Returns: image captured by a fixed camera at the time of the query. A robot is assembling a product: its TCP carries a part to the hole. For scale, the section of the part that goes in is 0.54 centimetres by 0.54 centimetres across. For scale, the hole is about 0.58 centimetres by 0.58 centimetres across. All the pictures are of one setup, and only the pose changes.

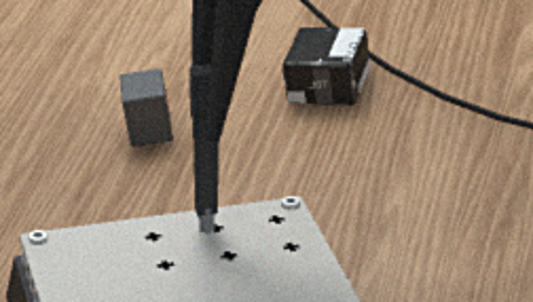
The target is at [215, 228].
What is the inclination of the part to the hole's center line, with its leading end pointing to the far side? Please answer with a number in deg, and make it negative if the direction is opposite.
0.0
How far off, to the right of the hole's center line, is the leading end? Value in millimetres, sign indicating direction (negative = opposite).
-3.2

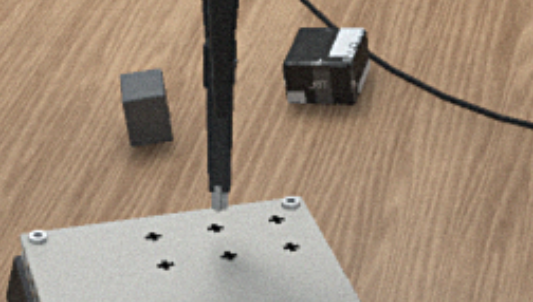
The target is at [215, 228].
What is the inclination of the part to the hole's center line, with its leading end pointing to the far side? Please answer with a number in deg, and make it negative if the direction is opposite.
0.0
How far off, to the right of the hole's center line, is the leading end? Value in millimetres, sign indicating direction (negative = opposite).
1.3
